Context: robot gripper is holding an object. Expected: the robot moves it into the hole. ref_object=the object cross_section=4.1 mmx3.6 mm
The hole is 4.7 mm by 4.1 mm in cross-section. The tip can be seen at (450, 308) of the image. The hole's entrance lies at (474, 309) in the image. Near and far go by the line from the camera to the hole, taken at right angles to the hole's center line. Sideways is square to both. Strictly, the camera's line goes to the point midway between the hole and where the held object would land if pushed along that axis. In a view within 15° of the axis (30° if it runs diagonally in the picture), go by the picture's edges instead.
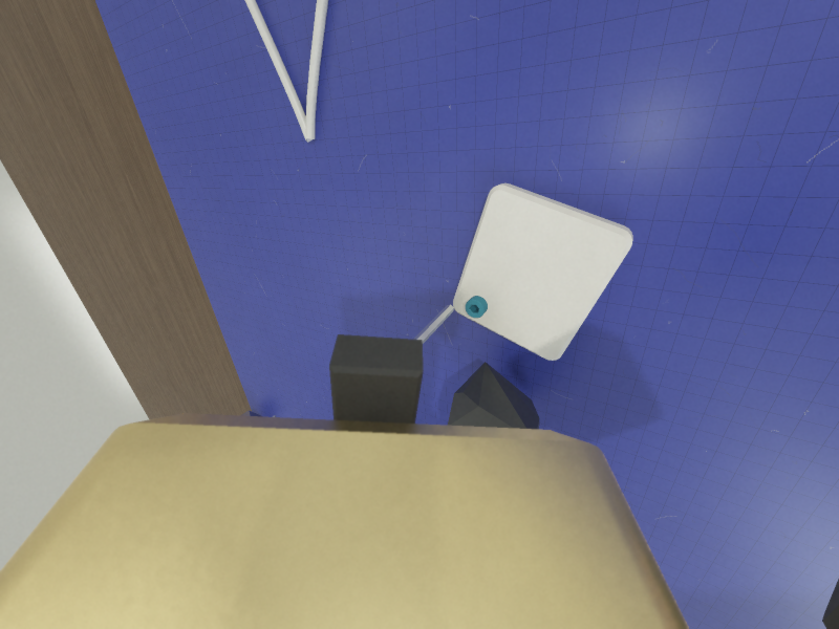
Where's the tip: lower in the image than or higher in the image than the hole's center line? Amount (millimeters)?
higher, 8.1 mm
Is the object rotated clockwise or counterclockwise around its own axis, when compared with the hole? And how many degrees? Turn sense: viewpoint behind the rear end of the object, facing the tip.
Hard to tell from this view: somewhere between 3 degrees clockwise and 31 degrees counterclockwise. A closer look or another angle would help.
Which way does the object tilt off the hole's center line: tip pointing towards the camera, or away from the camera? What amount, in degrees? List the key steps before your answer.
If it were straight, the object would be seen about 37° from end-on
It's seen about 39° from end-on
Its rear end leans 39 - 37 = 2° away from the camera, so its tip points towards the camera
=> towards, 2 degrees
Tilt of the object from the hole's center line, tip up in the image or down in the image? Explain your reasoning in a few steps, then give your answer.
Tip at (450, 308)
20 mm back along its center line: (429, 330)
If it were straight, that would be at (428, 327)
The difference has a component of 2.0 px down in the image
At about 2.4 px/mm, that's 2.0 / 2.4 = 0.8 mm
Its rear end leans asin(0.8 / 20) = 2° that way, so its tip points up in the image
=> up
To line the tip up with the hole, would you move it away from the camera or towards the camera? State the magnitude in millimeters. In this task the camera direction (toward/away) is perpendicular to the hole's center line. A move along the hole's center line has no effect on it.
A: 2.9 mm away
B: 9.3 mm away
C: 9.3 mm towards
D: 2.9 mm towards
D
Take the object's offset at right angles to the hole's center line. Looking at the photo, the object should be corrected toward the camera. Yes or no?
Yes
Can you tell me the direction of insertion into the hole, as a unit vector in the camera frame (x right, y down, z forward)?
[0.51, -0.42, 0.75]
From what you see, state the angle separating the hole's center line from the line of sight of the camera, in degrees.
34 degrees
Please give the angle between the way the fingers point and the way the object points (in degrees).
32 degrees
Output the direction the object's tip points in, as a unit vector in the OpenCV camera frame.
[0.51, -0.47, 0.72]
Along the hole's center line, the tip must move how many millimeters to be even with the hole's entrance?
8.9 mm
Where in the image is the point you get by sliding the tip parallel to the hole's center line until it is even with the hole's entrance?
(458, 300)
